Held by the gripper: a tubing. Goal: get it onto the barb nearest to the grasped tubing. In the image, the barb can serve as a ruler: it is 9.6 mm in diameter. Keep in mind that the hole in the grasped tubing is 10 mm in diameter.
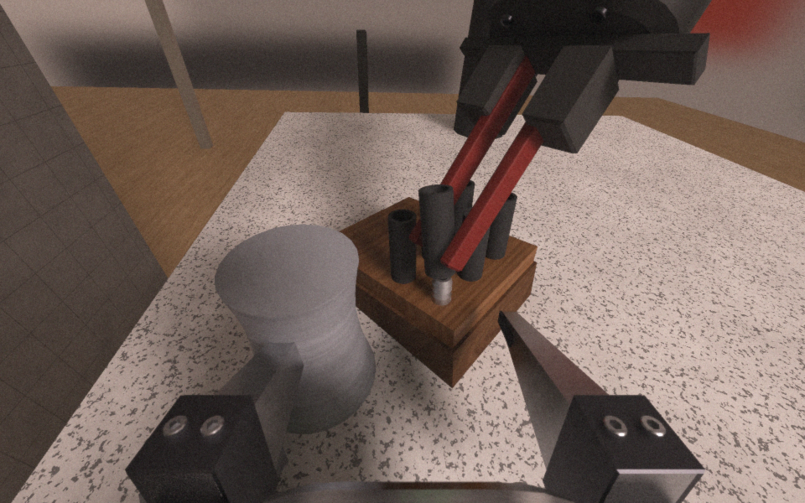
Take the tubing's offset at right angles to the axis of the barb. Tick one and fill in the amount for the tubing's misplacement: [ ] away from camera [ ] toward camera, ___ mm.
Toward camera, 4.9 mm
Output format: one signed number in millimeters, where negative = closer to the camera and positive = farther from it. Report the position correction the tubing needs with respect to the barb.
4.9
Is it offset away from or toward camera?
Toward
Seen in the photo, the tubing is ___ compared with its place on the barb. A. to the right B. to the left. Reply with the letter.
B
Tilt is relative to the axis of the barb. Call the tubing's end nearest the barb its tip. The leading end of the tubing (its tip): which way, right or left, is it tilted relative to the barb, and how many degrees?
Right, 6°
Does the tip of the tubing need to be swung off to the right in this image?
No.
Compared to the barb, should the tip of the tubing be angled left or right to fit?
Left.
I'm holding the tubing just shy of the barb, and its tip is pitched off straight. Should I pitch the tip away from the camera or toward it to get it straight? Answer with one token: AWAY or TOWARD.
AWAY
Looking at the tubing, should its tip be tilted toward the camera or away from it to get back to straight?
away
